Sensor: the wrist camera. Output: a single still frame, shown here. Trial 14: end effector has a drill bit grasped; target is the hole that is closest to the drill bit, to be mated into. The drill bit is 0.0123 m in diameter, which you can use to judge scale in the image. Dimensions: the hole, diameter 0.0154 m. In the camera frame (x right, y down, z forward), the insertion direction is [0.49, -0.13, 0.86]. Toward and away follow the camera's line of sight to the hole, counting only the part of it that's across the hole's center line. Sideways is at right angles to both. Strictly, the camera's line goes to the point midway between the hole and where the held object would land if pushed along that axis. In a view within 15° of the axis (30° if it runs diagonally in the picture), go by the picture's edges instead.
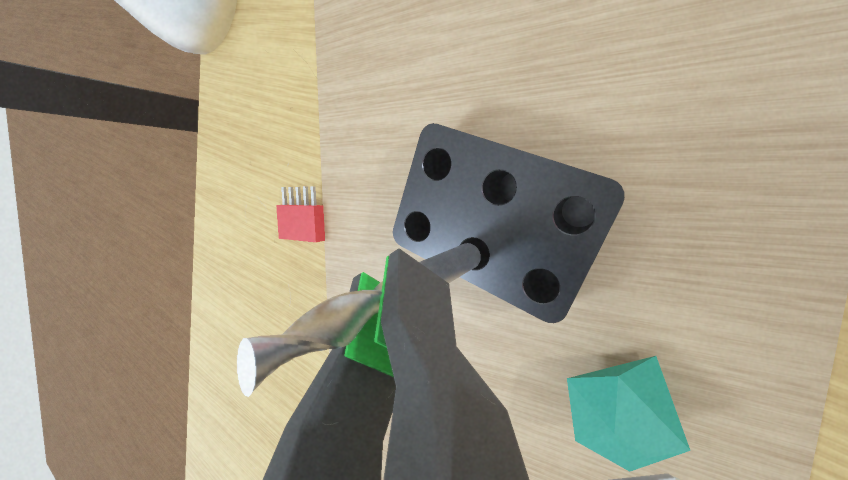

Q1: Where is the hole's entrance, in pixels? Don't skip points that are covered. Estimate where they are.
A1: (473, 253)
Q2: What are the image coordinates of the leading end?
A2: (469, 255)
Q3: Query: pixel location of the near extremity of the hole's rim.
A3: (487, 247)
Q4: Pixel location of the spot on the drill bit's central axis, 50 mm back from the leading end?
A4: (413, 283)
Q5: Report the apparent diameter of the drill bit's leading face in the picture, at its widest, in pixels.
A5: 21 px
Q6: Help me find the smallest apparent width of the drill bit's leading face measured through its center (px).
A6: 19 px
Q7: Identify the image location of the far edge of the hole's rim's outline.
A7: (460, 260)
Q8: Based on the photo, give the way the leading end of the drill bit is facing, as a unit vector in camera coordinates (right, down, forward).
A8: [0.49, -0.13, 0.86]
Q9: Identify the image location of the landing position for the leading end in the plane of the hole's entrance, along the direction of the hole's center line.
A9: (471, 254)
